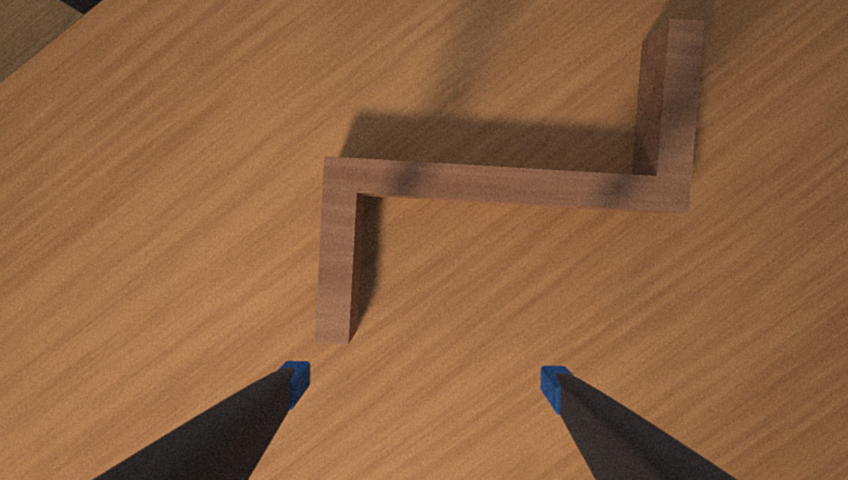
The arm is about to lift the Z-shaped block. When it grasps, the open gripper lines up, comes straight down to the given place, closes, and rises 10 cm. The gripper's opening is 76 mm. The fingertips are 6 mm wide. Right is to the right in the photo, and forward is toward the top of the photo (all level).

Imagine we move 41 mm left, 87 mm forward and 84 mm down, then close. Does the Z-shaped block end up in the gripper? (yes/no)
no

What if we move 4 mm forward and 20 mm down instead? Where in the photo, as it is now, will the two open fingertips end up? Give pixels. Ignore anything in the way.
[323, 346] and [527, 350]

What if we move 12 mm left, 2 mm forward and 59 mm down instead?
[315, 327] and [482, 330]

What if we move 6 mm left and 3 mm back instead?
[293, 381] and [522, 386]

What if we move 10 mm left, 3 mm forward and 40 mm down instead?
[311, 335] and [494, 339]

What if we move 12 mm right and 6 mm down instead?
[350, 368] and [571, 372]

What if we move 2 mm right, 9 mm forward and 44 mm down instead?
[340, 319] and [519, 322]

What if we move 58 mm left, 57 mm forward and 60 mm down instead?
[213, 207] and [381, 210]
